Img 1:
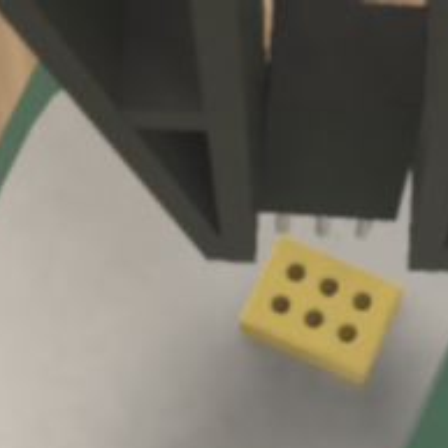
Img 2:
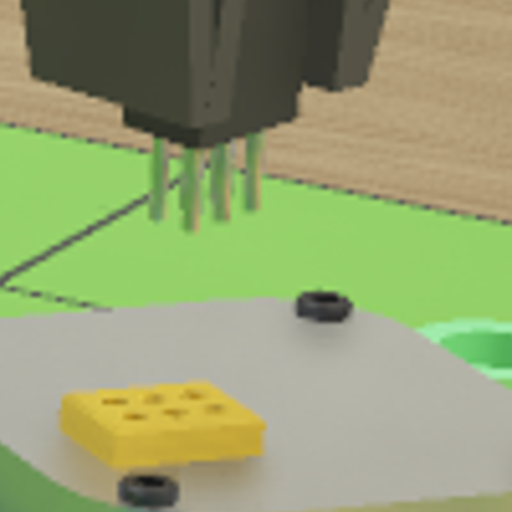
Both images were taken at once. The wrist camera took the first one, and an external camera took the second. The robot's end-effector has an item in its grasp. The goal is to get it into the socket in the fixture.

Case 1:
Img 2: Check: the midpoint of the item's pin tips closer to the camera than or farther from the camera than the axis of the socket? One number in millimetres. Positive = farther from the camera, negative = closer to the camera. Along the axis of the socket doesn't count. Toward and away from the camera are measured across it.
-1
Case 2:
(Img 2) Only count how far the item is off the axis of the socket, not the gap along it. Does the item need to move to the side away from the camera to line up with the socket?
Yes
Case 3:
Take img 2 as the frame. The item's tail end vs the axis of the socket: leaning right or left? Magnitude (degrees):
1 degree left
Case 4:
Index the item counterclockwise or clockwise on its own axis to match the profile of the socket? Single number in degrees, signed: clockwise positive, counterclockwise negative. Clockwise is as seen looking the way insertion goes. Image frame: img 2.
22
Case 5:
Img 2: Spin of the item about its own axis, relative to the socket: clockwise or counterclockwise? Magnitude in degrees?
22 degrees counterclockwise
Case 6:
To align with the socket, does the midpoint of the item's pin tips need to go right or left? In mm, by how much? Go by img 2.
2 mm left
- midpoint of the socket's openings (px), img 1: (321, 302)
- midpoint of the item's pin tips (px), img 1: (323, 211)
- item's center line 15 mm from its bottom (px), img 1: (335, 134)
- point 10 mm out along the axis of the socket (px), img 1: (322, 264)
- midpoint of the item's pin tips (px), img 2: (203, 214)
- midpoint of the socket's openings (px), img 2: (163, 404)
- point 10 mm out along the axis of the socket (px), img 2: (173, 287)
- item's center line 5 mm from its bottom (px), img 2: (207, 156)
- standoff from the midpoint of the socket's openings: 17 mm
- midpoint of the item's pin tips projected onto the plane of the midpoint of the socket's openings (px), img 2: (186, 412)
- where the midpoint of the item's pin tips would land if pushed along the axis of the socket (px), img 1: (321, 279)
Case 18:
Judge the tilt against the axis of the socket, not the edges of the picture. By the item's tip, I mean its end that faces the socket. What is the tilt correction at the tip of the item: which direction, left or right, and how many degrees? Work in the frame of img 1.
Right, 3°
